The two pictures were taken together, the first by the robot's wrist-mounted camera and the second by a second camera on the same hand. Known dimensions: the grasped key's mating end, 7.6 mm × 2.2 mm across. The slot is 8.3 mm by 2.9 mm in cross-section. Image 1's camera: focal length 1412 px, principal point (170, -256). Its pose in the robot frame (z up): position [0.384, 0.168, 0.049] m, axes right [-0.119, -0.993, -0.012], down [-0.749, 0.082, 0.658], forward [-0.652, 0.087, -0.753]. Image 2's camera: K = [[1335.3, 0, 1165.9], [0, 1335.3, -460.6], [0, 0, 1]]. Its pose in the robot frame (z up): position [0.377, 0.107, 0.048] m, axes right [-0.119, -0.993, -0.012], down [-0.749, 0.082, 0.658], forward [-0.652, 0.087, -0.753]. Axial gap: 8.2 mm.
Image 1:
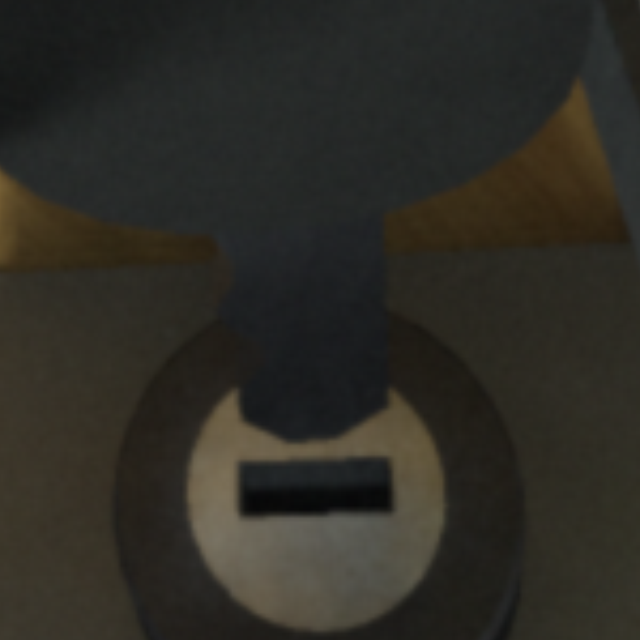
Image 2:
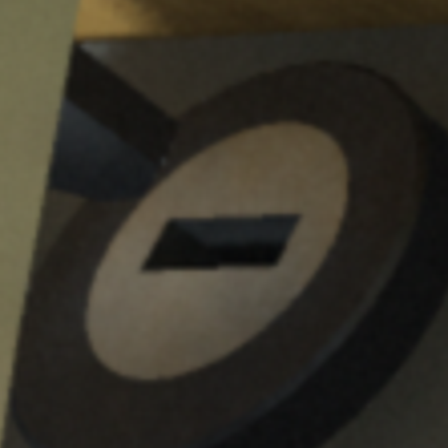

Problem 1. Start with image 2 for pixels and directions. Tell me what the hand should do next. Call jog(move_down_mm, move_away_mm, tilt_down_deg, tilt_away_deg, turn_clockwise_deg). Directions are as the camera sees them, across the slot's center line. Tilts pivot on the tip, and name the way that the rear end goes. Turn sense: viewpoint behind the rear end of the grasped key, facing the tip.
jog(0.1, 0.2, 0, 0, 4)

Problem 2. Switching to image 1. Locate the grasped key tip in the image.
(310, 419)

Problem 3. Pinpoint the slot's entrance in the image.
(314, 487)

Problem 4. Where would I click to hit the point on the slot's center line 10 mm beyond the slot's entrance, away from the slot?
(304, 403)

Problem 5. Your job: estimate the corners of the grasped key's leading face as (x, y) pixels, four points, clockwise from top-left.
(285, 399), (330, 394), (336, 439), (290, 444)

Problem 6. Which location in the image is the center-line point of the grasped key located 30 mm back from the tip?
(266, 50)

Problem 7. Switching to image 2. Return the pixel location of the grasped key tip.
(134, 178)

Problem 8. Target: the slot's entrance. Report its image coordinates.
(221, 242)

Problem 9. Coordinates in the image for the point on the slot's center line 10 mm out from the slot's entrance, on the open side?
(108, 163)

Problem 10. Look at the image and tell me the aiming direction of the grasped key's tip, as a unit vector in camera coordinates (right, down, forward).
[0.12, 0.75, 0.65]

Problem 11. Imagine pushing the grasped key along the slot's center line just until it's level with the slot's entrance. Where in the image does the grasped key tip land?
(225, 242)

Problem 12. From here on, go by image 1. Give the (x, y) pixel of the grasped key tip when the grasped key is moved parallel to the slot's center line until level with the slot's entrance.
(319, 486)
